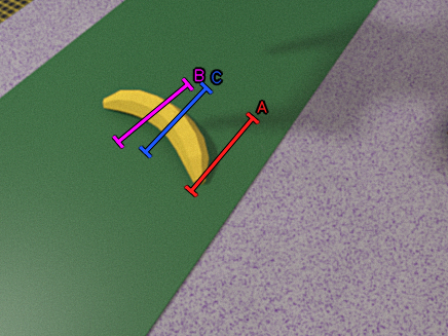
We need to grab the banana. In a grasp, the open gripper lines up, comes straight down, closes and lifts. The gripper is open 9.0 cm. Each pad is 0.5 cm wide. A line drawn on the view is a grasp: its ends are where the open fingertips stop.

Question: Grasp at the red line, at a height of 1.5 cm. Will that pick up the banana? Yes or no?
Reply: No
